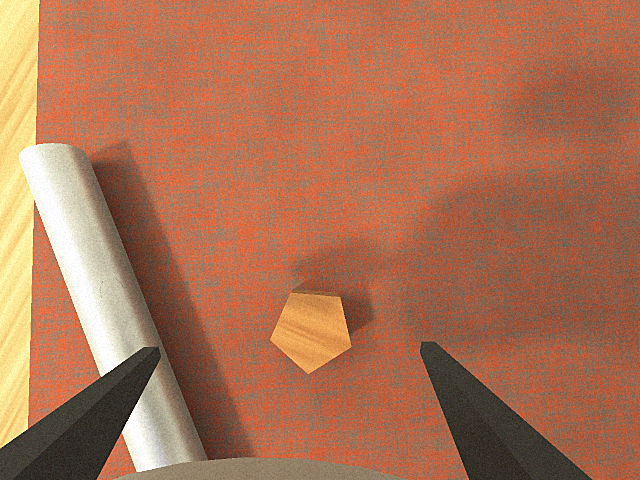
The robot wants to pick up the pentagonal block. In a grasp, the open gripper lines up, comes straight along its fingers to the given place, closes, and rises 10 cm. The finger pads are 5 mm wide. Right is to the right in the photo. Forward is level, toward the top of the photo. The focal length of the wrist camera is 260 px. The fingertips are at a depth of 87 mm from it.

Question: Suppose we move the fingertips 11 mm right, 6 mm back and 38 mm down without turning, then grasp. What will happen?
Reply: It's held firmly, and lifts cleanly.

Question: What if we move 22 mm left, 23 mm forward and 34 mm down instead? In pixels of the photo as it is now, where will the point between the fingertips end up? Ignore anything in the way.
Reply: (251, 273)

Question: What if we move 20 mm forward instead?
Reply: (292, 288)

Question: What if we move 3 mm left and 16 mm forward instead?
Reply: (283, 299)

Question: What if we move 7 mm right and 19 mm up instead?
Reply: (312, 373)
